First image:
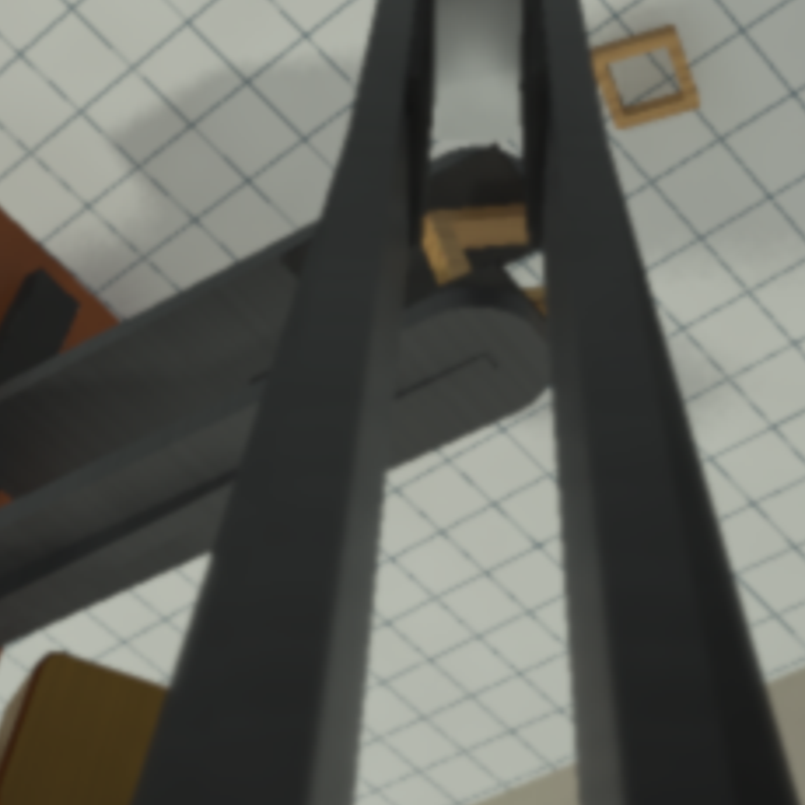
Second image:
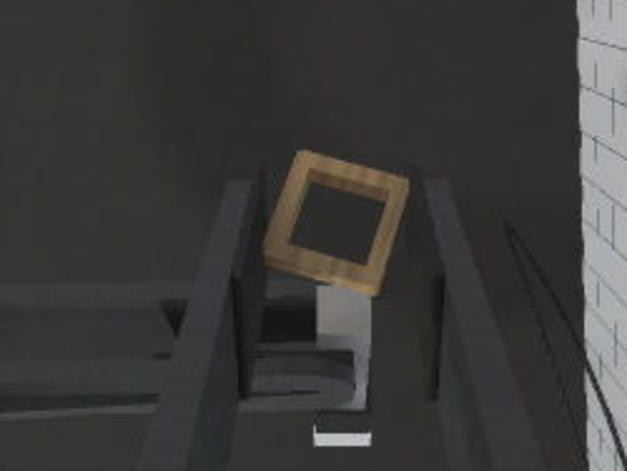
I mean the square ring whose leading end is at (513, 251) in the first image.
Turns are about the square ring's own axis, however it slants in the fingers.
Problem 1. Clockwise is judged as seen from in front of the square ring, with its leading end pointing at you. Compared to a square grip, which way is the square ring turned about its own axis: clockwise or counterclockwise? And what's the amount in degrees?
counterclockwise, 17.7°
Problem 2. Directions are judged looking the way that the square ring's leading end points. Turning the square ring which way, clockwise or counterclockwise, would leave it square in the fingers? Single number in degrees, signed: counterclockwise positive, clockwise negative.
17.7
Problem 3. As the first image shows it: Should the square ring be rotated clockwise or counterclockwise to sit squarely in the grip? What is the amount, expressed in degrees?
clockwise, 17.7°
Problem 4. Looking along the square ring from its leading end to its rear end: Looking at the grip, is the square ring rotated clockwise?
no
